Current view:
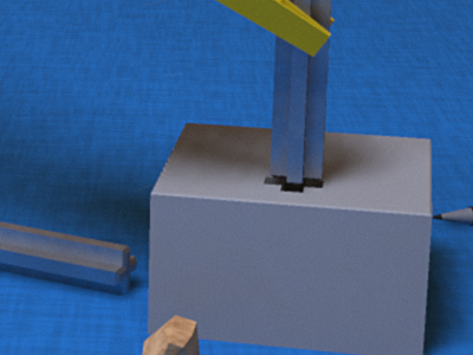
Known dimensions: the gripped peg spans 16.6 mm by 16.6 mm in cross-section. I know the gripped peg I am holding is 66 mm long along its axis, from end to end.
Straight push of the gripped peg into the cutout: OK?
Yes. It's lined up and straight, so push it straight in.
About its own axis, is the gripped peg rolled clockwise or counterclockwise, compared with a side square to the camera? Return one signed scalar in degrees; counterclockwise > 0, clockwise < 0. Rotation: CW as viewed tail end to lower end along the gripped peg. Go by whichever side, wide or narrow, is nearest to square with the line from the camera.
-3
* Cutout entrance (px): [293, 182]
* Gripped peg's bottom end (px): [296, 177]
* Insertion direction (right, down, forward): [0.00, 0.97, 0.26]
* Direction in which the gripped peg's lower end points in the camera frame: [0.00, 0.97, 0.26]
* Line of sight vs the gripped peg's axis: 71°
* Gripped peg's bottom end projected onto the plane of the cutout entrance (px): [295, 182]
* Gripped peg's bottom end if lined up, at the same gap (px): [294, 177]
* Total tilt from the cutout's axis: 0°
